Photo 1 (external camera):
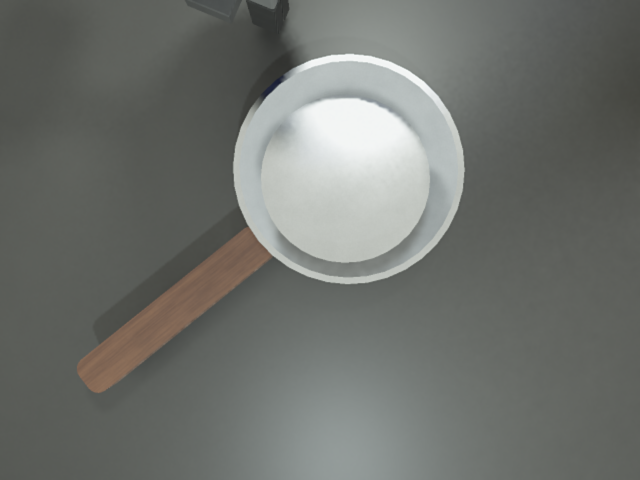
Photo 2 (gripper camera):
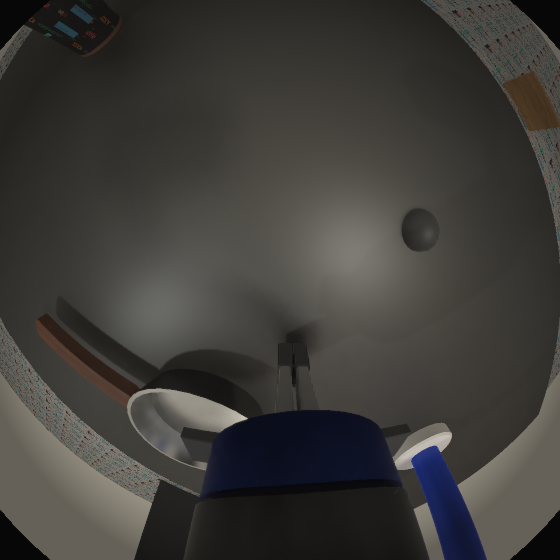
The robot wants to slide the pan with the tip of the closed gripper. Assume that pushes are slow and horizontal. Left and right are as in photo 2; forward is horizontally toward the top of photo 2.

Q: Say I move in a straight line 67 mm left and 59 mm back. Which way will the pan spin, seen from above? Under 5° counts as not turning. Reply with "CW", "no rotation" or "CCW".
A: no rotation
